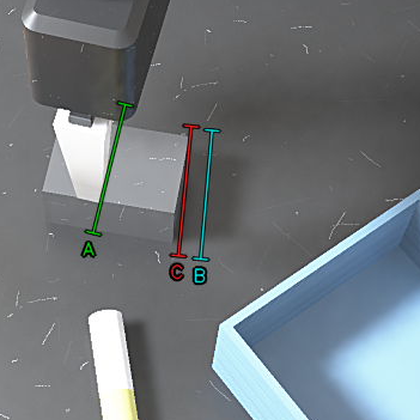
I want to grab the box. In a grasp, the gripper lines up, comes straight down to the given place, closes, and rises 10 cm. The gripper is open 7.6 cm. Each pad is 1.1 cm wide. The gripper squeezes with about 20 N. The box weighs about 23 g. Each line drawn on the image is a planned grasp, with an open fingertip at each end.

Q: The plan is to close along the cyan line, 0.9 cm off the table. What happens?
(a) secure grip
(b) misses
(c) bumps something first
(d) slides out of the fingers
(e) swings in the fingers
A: b
